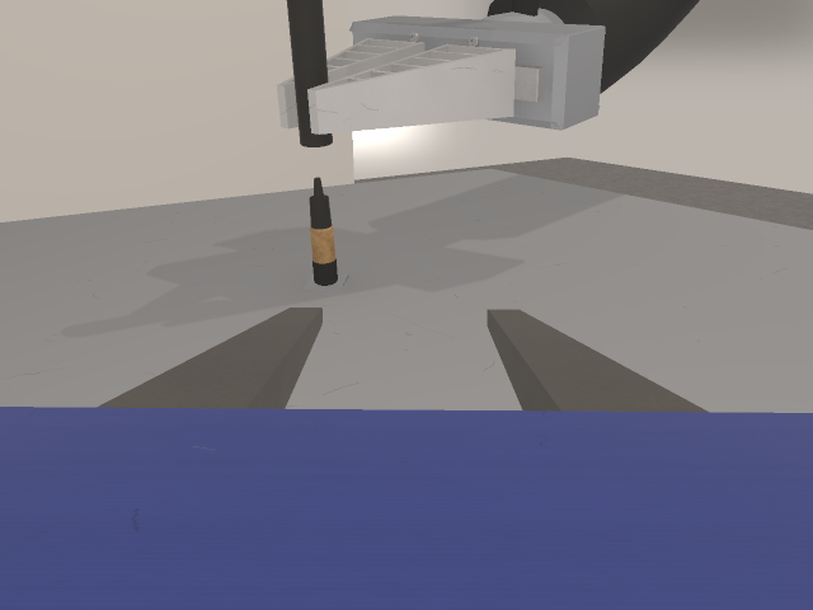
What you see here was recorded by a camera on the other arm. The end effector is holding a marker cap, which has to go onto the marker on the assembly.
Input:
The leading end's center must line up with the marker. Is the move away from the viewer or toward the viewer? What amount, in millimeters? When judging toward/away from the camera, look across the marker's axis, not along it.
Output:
Away, 1 mm

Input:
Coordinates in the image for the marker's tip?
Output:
(317, 178)

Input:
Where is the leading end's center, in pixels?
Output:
(316, 143)

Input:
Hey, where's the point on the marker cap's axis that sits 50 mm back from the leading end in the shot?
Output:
(305, 8)

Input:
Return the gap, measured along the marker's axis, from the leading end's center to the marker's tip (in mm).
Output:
14 mm

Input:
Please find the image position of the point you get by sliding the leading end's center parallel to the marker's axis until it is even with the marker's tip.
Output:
(319, 178)
